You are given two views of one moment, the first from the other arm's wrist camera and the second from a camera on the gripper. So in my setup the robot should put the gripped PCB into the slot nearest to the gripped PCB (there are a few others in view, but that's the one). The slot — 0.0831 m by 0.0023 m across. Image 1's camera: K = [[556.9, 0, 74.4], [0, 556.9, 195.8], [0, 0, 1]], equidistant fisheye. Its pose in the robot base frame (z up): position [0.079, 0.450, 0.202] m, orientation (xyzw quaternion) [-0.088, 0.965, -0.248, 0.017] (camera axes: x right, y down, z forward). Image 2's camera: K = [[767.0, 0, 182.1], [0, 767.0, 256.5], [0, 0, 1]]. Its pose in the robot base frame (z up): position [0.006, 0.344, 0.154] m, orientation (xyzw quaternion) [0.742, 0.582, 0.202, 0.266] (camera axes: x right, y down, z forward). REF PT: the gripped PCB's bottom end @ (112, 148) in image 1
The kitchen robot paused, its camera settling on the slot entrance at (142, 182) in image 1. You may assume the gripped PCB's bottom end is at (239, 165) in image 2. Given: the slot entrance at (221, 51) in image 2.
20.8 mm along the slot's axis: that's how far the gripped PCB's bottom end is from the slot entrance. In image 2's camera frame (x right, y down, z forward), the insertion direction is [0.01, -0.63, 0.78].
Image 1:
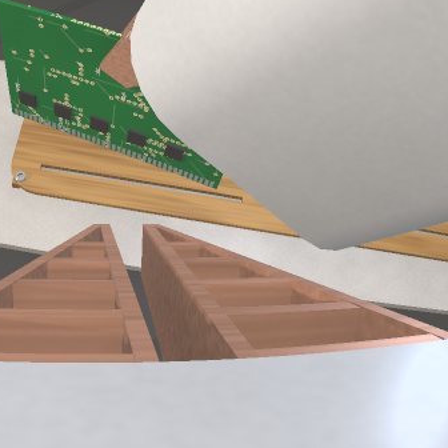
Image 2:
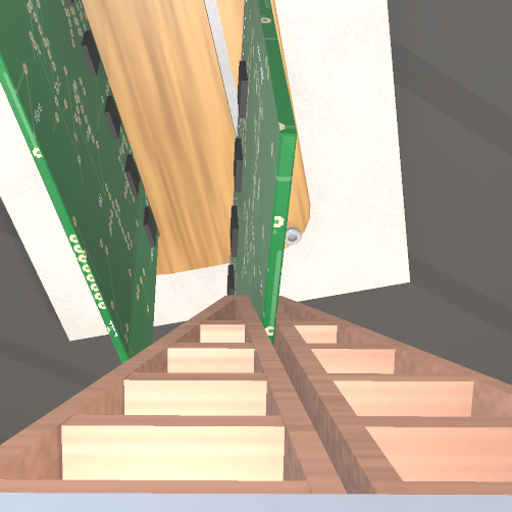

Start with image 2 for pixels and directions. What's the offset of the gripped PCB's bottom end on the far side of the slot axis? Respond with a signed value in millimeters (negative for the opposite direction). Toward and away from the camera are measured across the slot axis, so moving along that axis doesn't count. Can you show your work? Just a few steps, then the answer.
Image 2: leading end at (239, 165), slot at (221, 51)
Image 1: leading end at (112, 148), slot at (142, 182)
Let g be the gap along the axis, d the offset away from image 2's camera, and s the offset to the right in image 2
s ≈ 1.6 mm
In image 2 it looks 20.9 mm out along the axis: 0.41 g + 0.91 d - 0.01 s = 20.9
In image 1 it looks 10.0 mm out along the axis: 0.51 g + 0.05 d - 0.86 s = 10.0
Solving: g = 21.0 mm, d = 13.5 mm
Answer: 13.5
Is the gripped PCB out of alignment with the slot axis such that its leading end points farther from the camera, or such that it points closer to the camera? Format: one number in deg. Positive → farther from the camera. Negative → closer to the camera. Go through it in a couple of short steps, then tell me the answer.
Leading end at (239, 165)
30 mm back along its center line: (248, 269)
If it were straight, that would be at (248, 267)
The difference has a component of 2.1 px farther from the camera
At about 4.84 px/mm, that's 2.1 / 4.84 = 0.4 mm
Its back end leans asin(0.4 / 30) = 1° that way, so its leading end points closer to the camera
Answer: -1
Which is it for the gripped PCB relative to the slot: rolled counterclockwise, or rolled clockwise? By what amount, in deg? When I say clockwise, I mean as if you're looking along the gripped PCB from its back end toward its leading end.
14° clockwise
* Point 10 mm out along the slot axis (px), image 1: (145, 169)
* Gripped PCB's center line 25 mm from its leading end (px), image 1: (116, 106)
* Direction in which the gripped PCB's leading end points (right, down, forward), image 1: [0.00, 0.49, 0.87]
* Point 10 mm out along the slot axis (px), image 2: (223, 74)
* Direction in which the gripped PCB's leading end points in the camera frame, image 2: [0.01, -0.64, 0.77]
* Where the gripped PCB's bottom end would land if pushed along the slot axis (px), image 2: (234, 112)
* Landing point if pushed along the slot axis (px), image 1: (108, 177)
